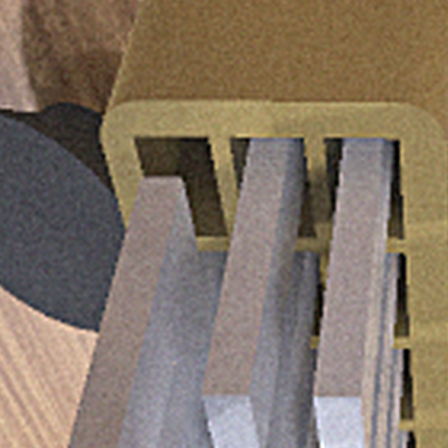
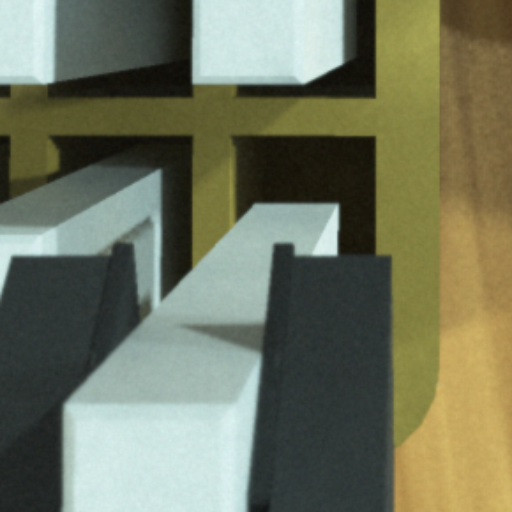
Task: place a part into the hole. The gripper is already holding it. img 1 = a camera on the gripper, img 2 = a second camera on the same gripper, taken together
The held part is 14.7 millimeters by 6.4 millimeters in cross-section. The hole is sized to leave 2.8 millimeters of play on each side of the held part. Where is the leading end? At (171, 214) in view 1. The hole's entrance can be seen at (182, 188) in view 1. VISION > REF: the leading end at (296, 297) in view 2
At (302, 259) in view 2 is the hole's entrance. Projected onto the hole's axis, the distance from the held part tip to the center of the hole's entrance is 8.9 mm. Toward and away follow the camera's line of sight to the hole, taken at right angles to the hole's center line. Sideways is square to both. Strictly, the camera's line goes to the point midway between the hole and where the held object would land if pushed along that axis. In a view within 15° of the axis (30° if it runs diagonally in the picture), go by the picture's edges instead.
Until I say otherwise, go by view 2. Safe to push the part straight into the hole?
Yes. It's lined up and straight, so slide it straight in.
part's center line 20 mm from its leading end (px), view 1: (150, 300)
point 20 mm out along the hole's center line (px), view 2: (285, 290)
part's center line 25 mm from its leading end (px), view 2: (272, 346)
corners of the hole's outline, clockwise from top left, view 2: (229, 135), (375, 135), (375, 384), (228, 384)
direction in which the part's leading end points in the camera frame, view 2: [0.01, 0.05, 1.00]
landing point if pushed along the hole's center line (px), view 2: (303, 283)
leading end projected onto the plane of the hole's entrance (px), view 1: (179, 178)
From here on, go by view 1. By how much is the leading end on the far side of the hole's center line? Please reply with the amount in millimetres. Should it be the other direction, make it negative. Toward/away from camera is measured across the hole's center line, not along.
-1.8
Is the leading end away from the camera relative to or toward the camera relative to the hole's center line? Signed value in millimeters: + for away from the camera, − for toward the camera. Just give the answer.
-1.8
